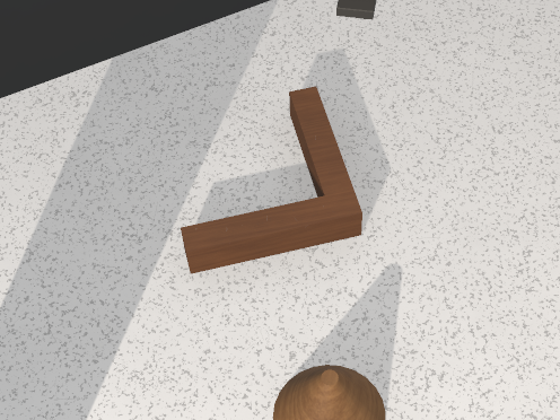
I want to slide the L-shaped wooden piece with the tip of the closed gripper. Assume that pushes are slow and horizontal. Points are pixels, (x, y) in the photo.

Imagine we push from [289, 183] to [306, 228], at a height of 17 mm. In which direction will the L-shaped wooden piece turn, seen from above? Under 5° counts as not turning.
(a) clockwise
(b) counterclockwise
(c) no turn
c
